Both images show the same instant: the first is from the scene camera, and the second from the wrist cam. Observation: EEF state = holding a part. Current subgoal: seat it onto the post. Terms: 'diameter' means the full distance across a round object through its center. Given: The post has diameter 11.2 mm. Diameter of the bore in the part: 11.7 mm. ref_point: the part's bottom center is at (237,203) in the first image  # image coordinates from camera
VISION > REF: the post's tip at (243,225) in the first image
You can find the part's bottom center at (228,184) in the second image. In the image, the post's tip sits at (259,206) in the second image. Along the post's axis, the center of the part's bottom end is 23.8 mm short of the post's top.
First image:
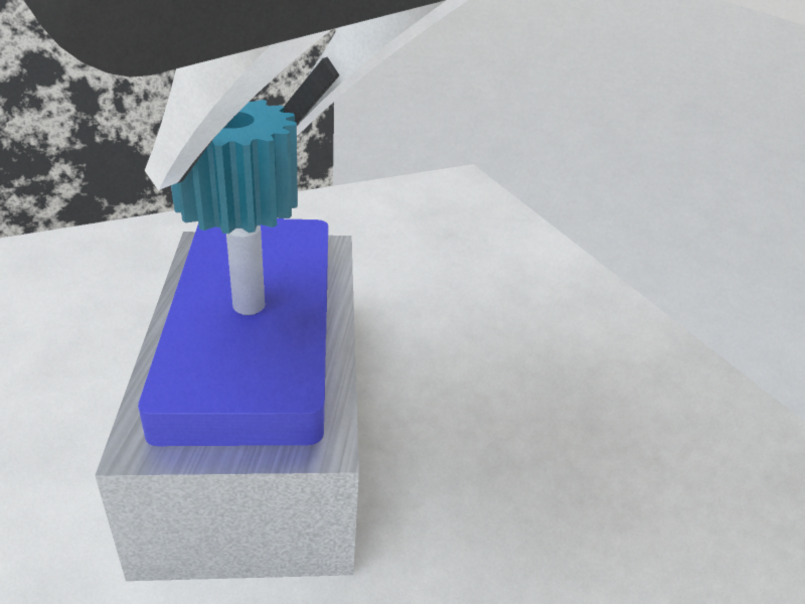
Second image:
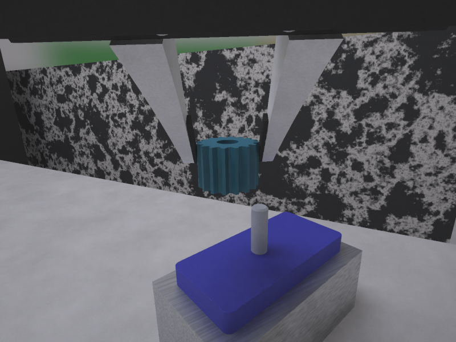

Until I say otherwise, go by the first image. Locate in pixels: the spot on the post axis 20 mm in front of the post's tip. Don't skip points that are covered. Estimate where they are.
(239,169)
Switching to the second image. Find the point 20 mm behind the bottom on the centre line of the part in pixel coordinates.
(227,148)
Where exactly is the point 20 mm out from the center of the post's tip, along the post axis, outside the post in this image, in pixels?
(260,177)
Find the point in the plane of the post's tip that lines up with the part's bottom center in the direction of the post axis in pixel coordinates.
(229,222)
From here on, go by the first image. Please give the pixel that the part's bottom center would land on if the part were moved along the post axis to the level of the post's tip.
(242,275)
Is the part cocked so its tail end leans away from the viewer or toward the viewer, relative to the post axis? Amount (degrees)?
0.0°
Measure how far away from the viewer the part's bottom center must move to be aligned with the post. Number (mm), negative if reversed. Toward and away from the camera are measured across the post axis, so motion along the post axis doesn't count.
29.5
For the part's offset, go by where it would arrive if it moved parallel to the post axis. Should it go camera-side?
No.
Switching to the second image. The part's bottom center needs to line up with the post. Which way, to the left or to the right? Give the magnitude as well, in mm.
right, 18.9 mm
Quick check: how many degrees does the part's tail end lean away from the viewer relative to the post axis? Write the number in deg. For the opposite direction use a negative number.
-0.1
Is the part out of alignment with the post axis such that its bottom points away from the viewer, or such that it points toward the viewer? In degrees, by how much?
away, 0.1°
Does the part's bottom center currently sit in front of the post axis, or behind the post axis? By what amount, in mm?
in front, 22.7 mm
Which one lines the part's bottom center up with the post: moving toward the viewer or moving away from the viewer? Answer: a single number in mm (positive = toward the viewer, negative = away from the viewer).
-22.7
